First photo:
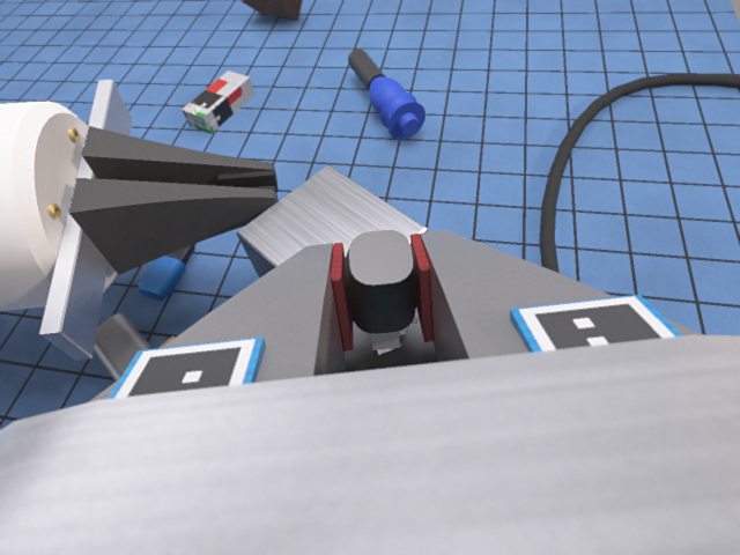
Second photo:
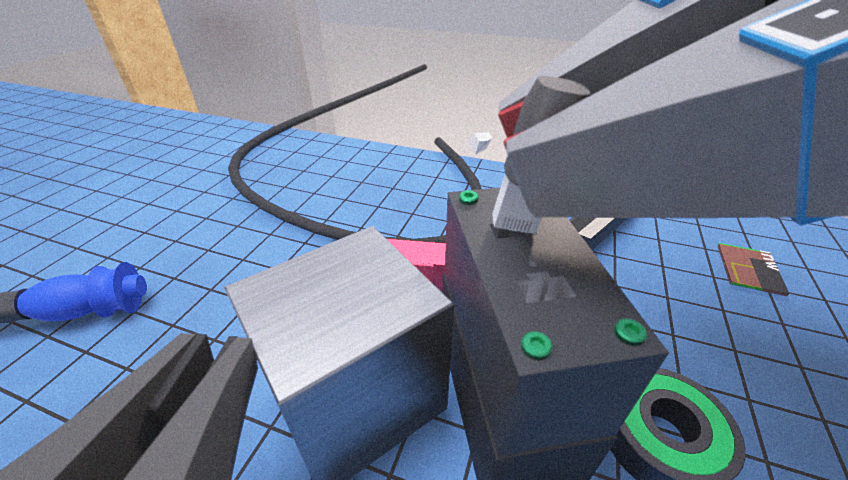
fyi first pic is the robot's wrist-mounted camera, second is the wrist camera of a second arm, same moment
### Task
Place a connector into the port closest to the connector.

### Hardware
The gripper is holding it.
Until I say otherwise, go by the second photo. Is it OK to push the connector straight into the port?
Not yet. Swing the connector's upper end 8° left and 4° closer to the camera, pivoting on its leading end. Roll it 14° counterclockwise, as seen from its upper end. Then guide it straight in.
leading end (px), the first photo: (383, 327)
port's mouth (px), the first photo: (383, 330)
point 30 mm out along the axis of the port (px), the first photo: (372, 262)
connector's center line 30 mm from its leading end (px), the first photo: (381, 276)
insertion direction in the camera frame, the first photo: [0.10, 0.56, 0.82]
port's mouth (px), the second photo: (512, 229)
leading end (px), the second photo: (513, 224)
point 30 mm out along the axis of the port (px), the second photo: (530, 127)
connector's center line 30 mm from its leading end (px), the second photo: (550, 120)
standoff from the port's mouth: 1.6 mm
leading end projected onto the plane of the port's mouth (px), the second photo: (512, 228)
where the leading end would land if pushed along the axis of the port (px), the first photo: (384, 330)

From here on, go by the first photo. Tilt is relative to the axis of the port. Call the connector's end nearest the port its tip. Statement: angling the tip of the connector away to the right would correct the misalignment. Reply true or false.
true

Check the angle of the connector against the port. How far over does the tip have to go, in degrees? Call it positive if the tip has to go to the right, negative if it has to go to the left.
+2°
